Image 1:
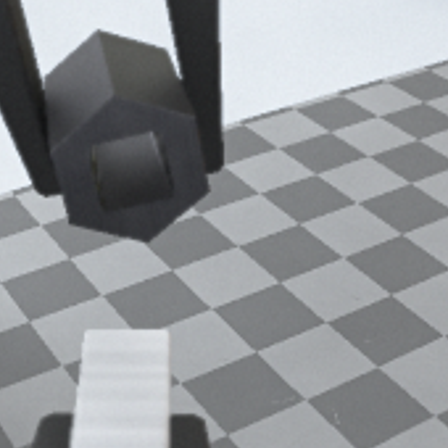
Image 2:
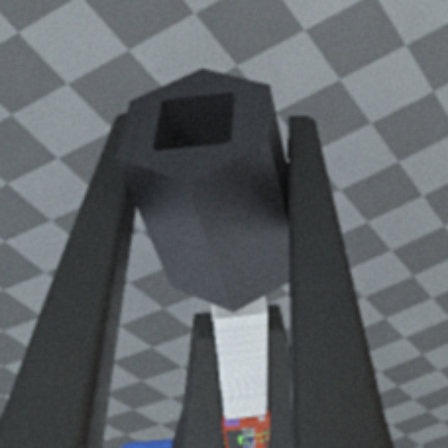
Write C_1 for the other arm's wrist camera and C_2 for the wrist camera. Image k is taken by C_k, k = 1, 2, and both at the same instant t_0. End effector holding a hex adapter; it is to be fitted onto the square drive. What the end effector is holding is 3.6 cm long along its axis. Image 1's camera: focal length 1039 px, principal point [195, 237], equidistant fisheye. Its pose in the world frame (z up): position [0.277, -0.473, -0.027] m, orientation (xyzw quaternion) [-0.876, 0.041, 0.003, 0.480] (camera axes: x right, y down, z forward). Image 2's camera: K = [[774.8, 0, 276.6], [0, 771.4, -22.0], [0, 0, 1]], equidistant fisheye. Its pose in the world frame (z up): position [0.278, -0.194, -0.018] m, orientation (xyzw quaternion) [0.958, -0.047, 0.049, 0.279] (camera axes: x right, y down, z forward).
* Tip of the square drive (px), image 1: [129, 361]
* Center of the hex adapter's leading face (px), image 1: [131, 172]
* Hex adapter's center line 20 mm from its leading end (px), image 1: [120, 126]
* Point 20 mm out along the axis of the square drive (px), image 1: [135, 280]
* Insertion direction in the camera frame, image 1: [0.00, 0.58, -0.82]
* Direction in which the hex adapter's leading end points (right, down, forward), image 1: [0.16, 0.49, -0.86]
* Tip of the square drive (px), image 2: [237, 294]
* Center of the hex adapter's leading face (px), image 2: [237, 253]
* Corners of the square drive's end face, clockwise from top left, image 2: [208, 276], [259, 270], [268, 313], [214, 319]
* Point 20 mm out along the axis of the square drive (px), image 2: [235, 247]
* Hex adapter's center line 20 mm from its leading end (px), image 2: [215, 185]
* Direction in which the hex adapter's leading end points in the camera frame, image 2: [0.16, 0.85, 0.51]
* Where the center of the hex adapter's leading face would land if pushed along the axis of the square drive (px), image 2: [240, 336]
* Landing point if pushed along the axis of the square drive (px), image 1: [119, 300]
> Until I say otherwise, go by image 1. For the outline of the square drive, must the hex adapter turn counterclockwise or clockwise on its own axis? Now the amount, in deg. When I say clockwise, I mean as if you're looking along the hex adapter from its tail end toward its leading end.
9° counterclockwise
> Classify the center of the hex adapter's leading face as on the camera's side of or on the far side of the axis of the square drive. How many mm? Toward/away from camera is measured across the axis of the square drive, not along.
11.7 mm to the camera's side
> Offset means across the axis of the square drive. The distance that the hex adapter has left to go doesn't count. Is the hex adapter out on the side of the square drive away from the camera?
No
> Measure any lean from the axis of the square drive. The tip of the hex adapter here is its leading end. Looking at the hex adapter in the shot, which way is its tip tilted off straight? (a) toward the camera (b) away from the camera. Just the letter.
a
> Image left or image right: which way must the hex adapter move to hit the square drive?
Image right
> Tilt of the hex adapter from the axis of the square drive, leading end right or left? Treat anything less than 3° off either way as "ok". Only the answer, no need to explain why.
Right
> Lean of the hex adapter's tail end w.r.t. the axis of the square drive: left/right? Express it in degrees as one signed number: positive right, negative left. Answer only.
-9
